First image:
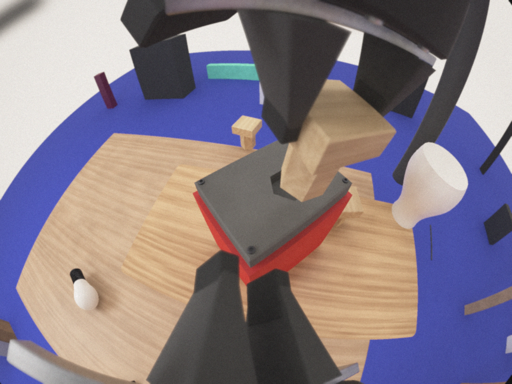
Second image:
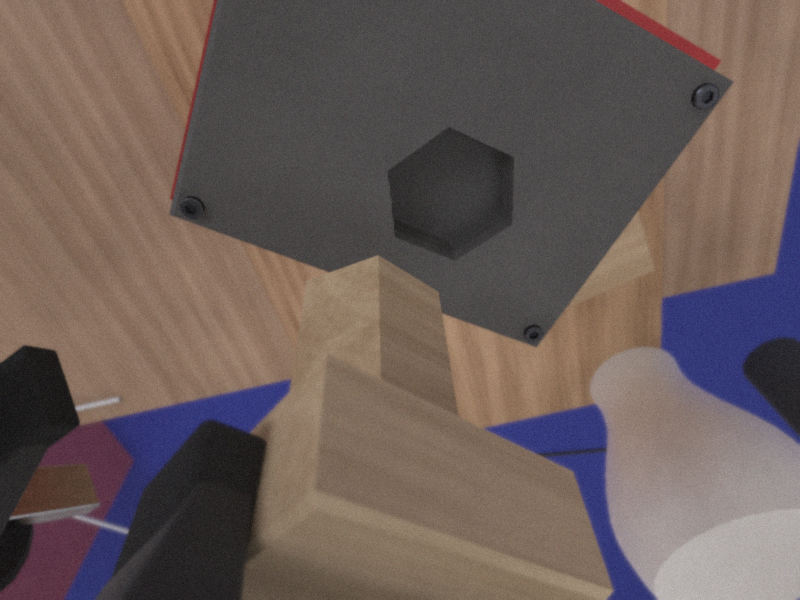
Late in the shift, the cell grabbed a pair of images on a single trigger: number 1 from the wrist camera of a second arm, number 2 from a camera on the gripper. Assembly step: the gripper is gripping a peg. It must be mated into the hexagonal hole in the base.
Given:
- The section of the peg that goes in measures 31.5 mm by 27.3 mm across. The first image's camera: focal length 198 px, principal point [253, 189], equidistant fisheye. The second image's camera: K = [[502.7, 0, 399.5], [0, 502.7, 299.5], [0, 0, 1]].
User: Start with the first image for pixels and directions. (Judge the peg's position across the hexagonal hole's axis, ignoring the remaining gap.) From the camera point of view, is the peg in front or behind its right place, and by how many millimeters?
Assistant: In front, 24 mm

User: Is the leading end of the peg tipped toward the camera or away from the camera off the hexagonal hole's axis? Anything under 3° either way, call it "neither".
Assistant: neither

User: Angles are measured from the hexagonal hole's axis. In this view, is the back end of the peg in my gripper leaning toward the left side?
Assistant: No

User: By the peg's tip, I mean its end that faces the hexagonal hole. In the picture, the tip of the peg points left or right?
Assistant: left

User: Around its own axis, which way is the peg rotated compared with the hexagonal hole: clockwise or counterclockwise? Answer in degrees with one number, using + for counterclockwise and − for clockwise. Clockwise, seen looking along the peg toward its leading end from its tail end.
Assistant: -14

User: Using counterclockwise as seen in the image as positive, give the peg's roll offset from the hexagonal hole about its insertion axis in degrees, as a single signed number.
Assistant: -14
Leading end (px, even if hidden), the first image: [301, 182]
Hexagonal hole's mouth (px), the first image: [290, 183]
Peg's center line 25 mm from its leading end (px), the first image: [313, 155]
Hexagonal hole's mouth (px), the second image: [452, 198]
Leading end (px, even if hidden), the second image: [369, 310]
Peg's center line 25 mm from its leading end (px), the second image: [369, 403]
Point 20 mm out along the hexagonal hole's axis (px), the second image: [463, 231]
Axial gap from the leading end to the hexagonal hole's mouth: 32 mm
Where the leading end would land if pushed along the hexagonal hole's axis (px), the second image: [371, 245]
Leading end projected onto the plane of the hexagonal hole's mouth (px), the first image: [294, 208]
